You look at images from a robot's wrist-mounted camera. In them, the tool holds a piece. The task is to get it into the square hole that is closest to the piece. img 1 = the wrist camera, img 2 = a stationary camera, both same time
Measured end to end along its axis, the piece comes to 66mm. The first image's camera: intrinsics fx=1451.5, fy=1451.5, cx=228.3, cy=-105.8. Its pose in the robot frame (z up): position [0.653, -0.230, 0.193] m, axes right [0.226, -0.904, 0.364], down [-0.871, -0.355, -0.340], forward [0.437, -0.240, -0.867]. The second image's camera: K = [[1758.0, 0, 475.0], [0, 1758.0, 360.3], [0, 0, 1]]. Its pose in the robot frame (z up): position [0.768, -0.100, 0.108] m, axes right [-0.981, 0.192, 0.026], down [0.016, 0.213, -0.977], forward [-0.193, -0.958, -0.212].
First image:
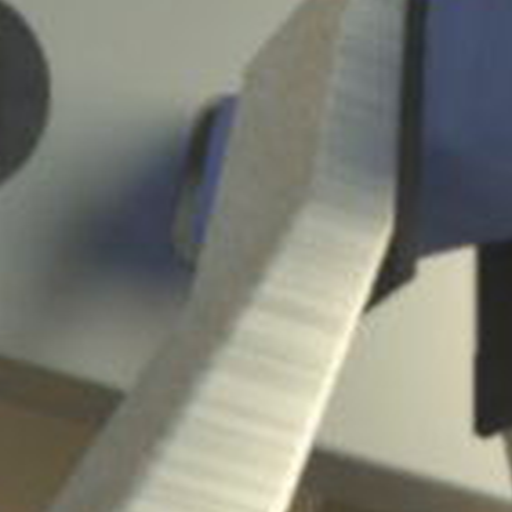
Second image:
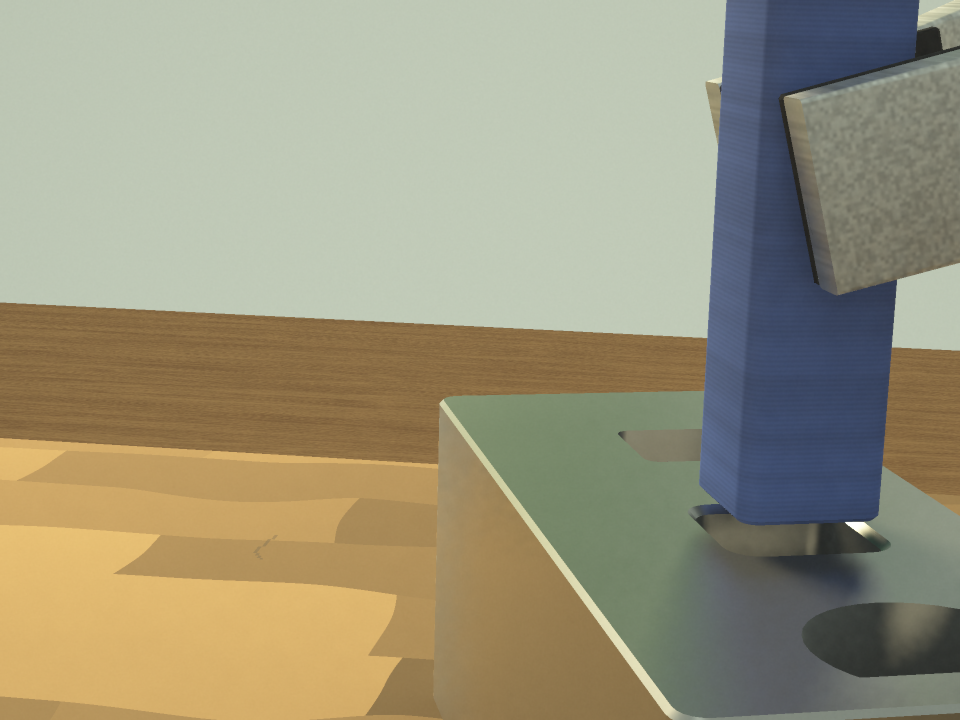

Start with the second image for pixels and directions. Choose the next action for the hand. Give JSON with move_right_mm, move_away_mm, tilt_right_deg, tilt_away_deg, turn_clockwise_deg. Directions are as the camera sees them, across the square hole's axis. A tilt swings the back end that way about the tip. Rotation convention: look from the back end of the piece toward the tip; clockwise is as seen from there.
{"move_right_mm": 0.2, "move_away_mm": 0.2, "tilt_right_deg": 0, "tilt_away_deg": 0, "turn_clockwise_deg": 0}
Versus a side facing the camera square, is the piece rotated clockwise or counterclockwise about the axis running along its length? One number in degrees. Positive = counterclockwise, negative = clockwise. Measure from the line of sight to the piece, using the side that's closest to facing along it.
22
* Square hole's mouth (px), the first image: (264, 197)
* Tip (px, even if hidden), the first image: (275, 190)
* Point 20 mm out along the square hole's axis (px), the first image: (344, 164)
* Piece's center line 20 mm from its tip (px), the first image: (357, 156)
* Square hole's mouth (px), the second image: (786, 527)
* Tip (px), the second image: (786, 502)
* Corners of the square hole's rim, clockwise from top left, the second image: (689, 507), (829, 502), (890, 548), (739, 554)
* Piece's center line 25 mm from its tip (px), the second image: (800, 288)
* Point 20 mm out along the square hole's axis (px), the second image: (797, 358)
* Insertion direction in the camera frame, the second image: [-0.03, 0.98, 0.21]
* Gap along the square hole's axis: 3.0 mm
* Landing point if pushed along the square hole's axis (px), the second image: (784, 527)
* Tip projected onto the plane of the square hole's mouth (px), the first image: (264, 195)
